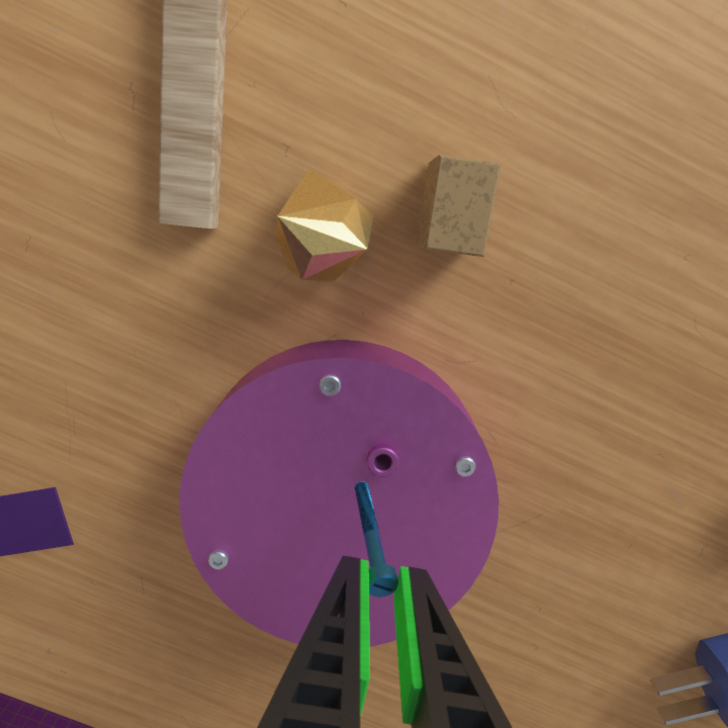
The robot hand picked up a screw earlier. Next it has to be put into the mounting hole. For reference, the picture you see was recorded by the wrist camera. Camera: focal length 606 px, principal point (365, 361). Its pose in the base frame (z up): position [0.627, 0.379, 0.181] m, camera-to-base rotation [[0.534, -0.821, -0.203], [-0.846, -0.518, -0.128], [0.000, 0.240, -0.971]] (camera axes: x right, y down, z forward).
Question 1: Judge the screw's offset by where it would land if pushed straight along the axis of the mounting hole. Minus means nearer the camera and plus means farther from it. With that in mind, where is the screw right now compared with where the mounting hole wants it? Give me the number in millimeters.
+3.0 mm
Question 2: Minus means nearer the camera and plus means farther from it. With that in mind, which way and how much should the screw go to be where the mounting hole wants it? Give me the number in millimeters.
-3.0 mm
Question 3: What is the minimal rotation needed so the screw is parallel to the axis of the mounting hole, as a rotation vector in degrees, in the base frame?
[-17, 11, 0]
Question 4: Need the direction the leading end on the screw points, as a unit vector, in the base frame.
[0.18, 0.30, -0.94]
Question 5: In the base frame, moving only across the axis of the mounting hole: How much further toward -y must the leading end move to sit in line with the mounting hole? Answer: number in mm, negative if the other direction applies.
3.5
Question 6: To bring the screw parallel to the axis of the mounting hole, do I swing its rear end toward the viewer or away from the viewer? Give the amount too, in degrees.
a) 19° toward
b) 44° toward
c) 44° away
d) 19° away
a
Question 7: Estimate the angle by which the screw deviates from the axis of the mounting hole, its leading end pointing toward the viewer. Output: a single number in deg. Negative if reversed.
19
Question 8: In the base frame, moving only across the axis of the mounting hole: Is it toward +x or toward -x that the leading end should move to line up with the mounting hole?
+x
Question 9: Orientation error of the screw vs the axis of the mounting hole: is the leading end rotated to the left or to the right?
left
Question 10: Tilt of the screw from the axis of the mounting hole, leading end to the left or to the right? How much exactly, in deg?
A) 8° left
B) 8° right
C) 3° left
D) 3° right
A
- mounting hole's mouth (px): (383, 463)
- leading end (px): (361, 486)
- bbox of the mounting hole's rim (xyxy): [374, 454, 391, 471]
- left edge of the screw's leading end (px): (354, 487)
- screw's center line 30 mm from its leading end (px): (380, 577)
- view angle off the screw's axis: 45°
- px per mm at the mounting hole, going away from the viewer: 3.3
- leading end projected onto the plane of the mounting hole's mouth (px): (361, 473)
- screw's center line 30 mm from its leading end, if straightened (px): (360, 545)
